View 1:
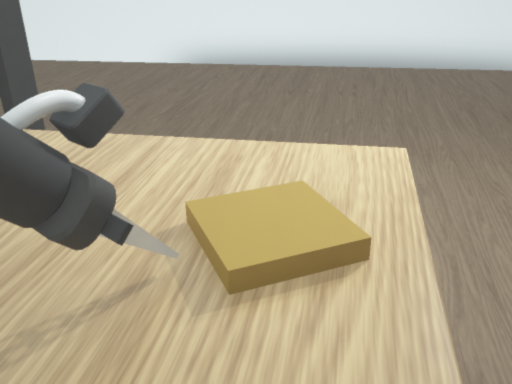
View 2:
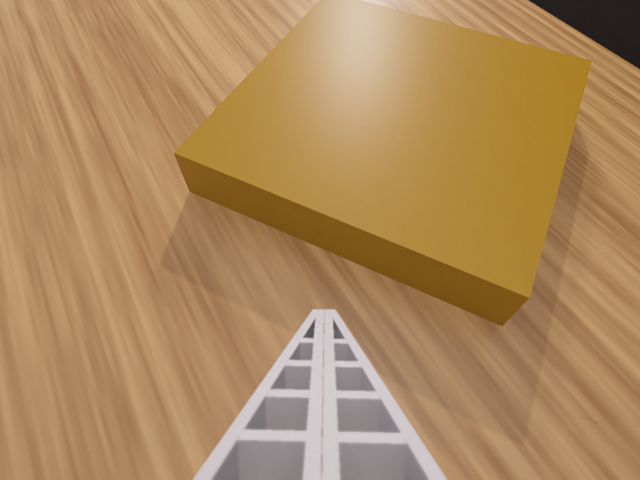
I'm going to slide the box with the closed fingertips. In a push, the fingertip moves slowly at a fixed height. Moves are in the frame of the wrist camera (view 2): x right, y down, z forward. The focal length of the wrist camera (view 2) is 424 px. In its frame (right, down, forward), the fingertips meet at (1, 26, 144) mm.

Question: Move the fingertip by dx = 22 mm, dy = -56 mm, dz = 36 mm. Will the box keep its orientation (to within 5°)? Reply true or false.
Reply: true

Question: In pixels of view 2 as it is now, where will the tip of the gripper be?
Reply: (375, 169)

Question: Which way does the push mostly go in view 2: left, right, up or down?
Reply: up

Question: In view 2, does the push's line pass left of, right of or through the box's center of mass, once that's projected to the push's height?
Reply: Through it
